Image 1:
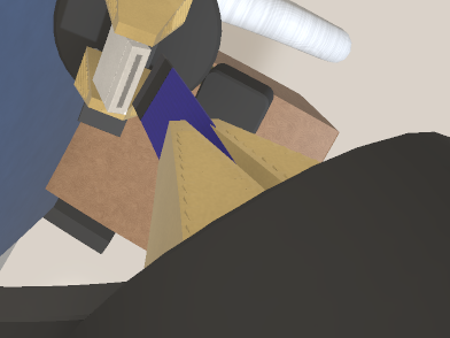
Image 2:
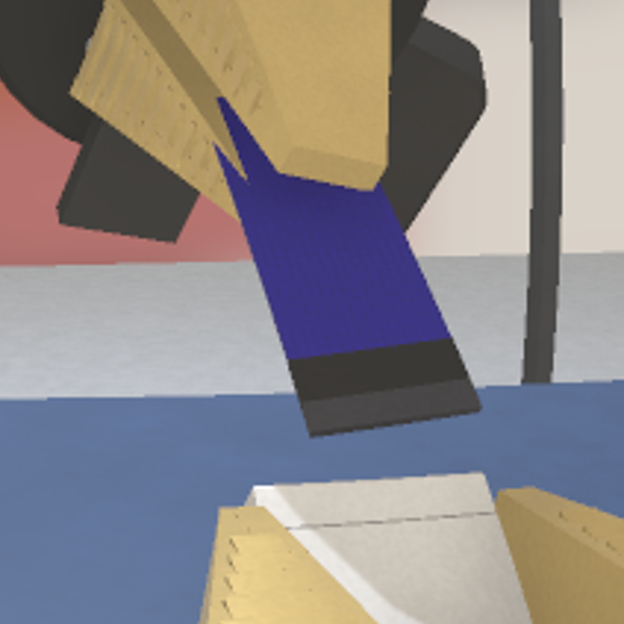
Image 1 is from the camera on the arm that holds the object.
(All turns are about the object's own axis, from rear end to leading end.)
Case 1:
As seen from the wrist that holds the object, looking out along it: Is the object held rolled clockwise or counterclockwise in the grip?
Clockwise
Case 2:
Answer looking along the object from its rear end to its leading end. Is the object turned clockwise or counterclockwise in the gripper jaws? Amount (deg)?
21° clockwise
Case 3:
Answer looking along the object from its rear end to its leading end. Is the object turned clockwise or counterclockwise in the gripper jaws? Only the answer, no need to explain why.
Clockwise
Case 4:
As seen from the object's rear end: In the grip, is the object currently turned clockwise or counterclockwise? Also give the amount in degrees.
21° clockwise
